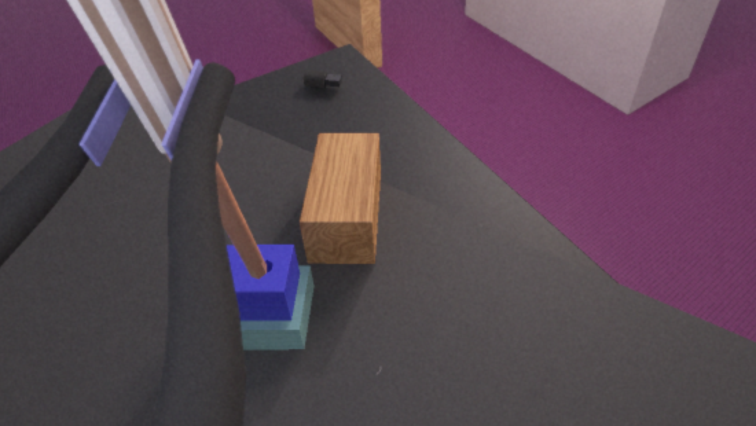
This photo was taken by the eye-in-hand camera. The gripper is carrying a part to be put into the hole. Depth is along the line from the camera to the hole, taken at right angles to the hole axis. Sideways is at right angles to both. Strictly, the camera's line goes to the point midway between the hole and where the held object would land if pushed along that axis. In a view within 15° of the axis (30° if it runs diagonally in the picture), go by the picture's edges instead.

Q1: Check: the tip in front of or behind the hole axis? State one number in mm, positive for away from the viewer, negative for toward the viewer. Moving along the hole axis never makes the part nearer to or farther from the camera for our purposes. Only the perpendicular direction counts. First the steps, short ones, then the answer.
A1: Tip at (258,271), hole at (265,266)
Gap along the axis ≈ 28.2 mm
Pushed straight in, it lands at (270,308)
Its miss has a component of 40.4 px toward the viewer
Scale that way ≈ 1.93 px/mm
Offset = 40.4 / 1.93 = 20.9 mm
So: -20.9
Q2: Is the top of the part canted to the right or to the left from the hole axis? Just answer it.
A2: left
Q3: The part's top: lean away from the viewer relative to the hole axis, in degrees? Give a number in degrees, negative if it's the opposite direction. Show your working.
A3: Tip at (258,271)
50 mm back along its center line: (227,210)
If it were straight, that would be at (233,187)
The difference has a component of 18.4 px toward the viewer
At about 2.18 px/mm, that's 18.4 / 2.18 = 8.4 mm
Its top leans asin(8.4 / 50) = 10° that way, so its tip points away from the viewer
So: -10
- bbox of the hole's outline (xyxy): [257, 260, 273, 273]
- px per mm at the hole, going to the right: 2.3
